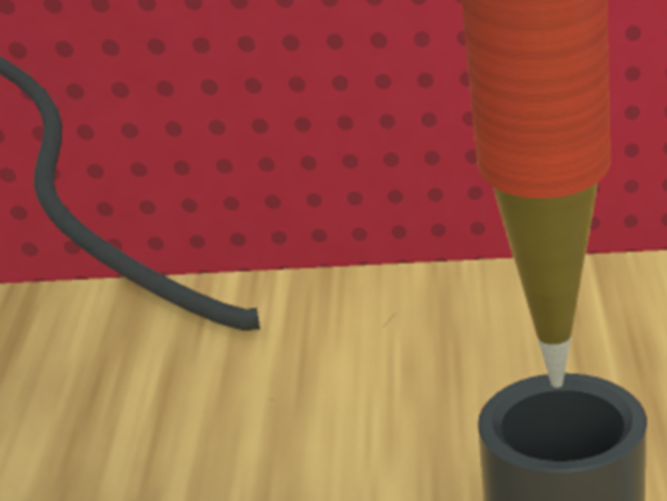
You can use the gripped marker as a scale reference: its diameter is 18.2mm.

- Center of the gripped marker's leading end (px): [556, 383]
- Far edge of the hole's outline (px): [561, 383]
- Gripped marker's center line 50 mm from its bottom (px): [540, 98]
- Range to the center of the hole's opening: 21.9 cm
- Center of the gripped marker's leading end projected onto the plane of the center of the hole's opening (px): [557, 415]

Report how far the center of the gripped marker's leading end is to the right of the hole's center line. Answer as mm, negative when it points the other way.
-0.8

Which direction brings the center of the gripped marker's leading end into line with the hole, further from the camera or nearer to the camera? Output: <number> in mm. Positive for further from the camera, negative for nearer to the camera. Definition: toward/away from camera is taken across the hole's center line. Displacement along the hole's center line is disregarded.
-0.9

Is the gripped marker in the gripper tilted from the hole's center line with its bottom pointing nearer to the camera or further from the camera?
Further

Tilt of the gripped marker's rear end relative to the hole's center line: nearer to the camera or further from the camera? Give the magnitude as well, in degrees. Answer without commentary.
Nearer, 7°

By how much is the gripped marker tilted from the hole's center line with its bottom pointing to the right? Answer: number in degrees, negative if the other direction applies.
1
